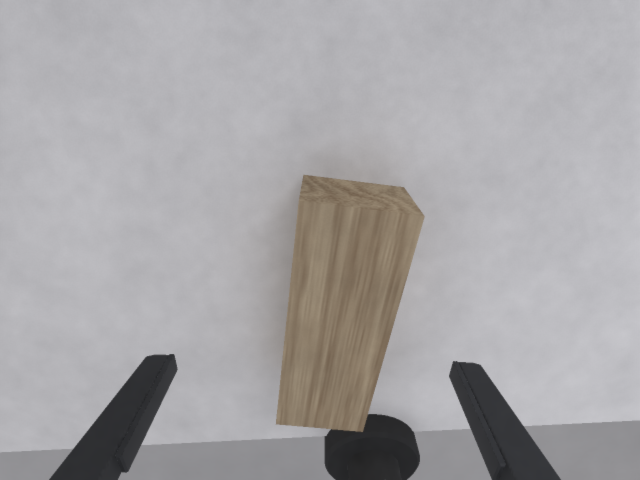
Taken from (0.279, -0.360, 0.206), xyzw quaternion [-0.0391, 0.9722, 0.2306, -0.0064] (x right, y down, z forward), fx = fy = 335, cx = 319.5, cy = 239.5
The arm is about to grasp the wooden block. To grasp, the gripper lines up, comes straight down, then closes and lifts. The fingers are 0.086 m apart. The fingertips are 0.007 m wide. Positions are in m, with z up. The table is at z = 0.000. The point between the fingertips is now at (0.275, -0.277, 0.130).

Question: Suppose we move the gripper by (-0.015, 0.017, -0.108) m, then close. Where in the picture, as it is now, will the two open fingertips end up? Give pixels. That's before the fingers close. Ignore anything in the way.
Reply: (270, 249) and (407, 253)

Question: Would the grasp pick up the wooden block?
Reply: Yes
